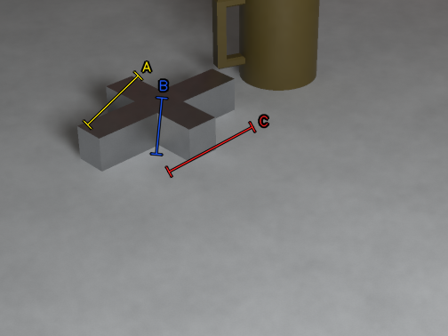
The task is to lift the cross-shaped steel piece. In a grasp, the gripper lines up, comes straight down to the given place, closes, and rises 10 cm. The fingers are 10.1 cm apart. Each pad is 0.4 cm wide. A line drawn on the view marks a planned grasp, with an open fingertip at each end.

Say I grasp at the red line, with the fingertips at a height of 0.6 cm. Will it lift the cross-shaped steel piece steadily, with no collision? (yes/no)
no
